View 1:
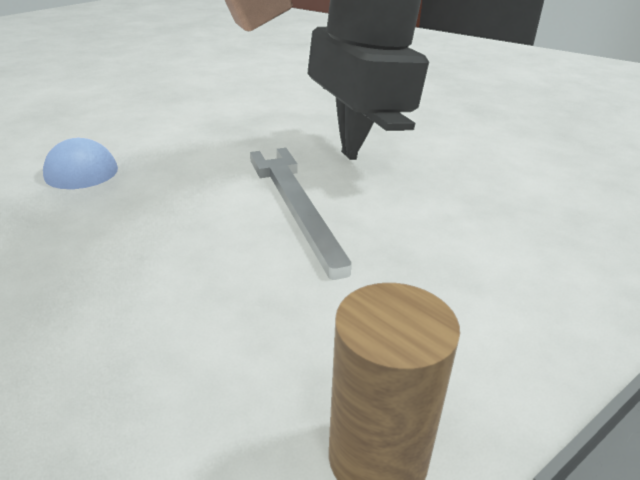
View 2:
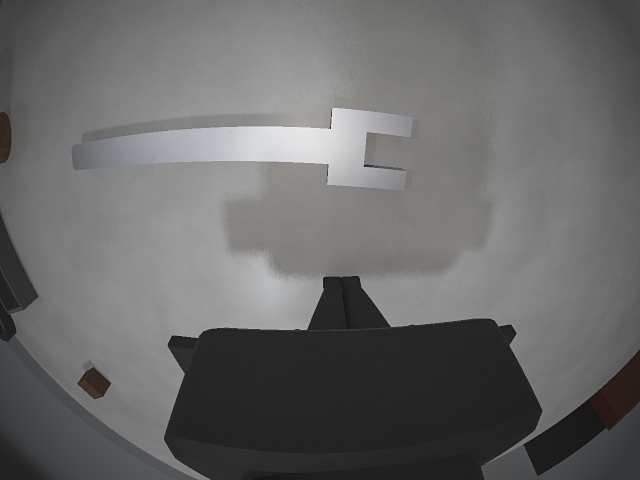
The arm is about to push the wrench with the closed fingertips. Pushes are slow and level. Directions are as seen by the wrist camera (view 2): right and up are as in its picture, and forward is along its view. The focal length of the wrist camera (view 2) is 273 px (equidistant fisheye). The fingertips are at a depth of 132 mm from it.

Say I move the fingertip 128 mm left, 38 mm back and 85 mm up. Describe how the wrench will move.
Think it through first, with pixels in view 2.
The push goes from (341, 281) to (91, 113).
In view 2, it goes mostly left.
The center of mass is at (223, 143).
The push's line passes below the center of mass.
Pushing left, below the center of mass, turns it clockwise.
Answer: It slides, and turns clockwise by about 15° (seen from above).

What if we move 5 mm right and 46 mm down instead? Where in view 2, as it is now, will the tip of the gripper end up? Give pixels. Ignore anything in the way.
(348, 366)
